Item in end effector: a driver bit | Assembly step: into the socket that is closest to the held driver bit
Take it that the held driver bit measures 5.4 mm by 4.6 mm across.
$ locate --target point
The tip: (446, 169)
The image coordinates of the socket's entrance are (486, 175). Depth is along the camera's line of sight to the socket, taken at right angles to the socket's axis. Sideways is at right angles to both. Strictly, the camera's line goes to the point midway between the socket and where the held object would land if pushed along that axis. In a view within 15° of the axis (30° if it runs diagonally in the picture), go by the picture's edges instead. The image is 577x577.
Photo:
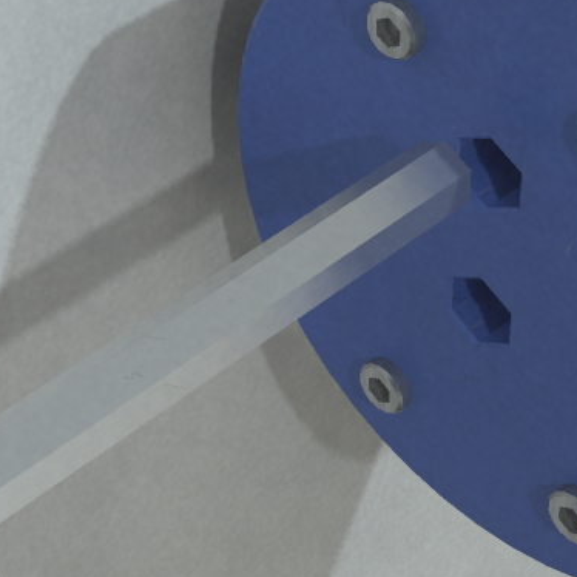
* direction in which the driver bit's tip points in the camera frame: [0.79, -0.40, 0.47]
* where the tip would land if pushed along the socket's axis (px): (489, 141)
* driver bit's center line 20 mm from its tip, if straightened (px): (239, 301)
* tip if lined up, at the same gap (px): (443, 203)
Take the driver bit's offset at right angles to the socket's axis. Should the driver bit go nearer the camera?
No
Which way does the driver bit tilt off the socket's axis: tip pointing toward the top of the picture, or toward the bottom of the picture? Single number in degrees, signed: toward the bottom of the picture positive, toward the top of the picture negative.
-1
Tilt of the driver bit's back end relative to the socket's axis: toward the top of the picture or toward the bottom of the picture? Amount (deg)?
1 degree down
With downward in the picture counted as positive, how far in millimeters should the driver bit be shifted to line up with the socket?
+1.8 mm
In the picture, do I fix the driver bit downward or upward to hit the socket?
Fix it downward in the picture.
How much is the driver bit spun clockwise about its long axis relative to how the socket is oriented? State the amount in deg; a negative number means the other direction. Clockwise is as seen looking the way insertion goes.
0
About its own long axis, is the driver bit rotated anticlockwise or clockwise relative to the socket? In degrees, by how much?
0 degrees
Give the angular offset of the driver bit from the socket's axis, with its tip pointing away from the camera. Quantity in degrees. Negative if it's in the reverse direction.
+1
